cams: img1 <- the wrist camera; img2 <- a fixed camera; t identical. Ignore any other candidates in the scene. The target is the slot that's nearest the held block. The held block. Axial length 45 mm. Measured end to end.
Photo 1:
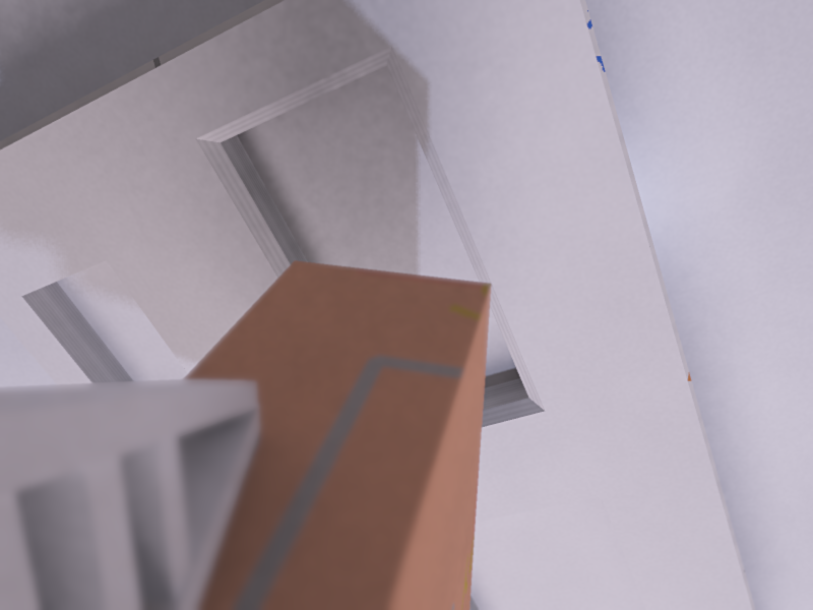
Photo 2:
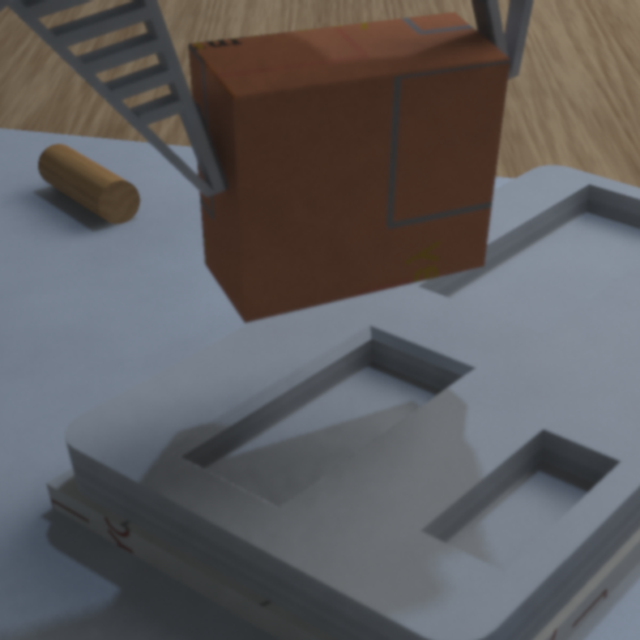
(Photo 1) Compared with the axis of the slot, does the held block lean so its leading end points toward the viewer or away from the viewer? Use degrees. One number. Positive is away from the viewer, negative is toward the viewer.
-3
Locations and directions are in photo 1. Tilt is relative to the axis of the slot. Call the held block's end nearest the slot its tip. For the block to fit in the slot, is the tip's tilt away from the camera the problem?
No
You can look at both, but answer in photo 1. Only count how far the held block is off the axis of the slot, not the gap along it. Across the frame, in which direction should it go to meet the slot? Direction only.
left
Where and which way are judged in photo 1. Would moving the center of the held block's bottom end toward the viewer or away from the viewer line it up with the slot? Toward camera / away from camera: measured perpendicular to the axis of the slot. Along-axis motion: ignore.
Toward
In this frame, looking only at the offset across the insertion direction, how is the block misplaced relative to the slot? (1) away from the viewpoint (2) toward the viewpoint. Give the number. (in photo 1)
1
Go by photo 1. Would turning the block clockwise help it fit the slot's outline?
No.
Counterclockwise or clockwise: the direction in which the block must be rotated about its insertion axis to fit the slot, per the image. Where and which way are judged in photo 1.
counterclockwise
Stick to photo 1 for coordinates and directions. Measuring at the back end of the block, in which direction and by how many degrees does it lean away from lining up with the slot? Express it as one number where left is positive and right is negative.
+8°
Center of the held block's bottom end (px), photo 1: (395, 459)
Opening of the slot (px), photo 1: (385, 286)
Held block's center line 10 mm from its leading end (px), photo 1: (369, 525)
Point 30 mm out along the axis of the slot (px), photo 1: (348, 414)
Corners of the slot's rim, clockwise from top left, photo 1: (214, 146), (384, 68), (529, 405), (387, 442)
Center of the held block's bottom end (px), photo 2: (348, 266)
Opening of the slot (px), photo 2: (329, 406)
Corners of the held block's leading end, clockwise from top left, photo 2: (204, 265), (437, 216), (484, 267), (244, 324)
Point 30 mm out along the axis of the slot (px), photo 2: (319, 276)
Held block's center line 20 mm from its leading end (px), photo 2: (350, 177)
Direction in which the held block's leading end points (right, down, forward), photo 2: [-0.13, 0.71, 0.69]
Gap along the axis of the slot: 28.0 mm
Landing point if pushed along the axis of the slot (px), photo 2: (355, 384)
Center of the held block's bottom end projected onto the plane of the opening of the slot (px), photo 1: (417, 334)
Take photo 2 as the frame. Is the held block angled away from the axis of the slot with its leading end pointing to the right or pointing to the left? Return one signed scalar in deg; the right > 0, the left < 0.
-4
